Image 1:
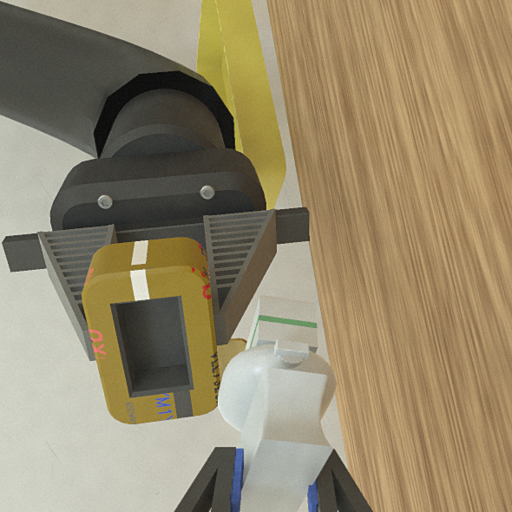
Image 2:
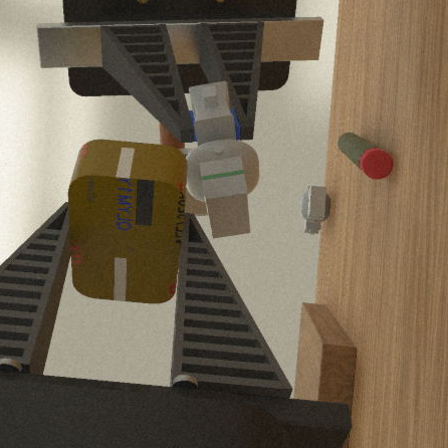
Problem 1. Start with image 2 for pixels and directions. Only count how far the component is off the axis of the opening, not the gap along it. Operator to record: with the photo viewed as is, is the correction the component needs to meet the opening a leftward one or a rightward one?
Leftward
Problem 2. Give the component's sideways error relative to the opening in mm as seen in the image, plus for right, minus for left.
+29.0 mm
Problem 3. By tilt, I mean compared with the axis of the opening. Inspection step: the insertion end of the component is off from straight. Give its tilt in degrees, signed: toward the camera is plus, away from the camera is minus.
-15.8°
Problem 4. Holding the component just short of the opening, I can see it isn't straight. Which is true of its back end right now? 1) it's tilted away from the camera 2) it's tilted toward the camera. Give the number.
2
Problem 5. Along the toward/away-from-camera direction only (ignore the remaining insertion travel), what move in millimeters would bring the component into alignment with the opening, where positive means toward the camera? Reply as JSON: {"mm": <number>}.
{"mm": 6.5}
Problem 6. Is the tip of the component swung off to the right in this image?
Yes.
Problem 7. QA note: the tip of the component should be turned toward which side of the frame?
Left
